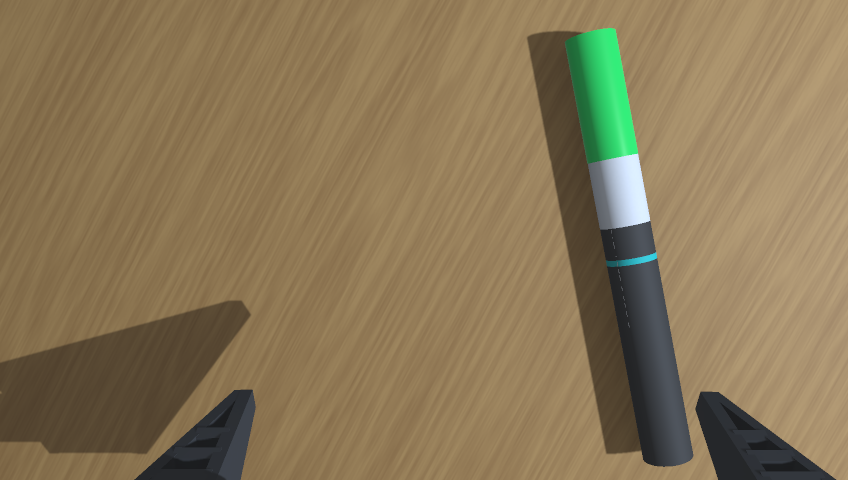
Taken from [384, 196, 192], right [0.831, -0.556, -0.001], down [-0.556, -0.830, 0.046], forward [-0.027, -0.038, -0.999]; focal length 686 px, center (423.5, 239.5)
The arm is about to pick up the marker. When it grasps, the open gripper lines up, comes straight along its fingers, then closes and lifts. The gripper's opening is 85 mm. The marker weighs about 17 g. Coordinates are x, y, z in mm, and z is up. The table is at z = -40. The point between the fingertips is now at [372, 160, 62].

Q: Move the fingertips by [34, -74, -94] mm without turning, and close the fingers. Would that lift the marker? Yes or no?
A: Yes

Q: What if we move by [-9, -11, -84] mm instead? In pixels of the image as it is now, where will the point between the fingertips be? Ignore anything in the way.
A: [450, 369]

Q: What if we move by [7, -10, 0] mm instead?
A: [536, 419]
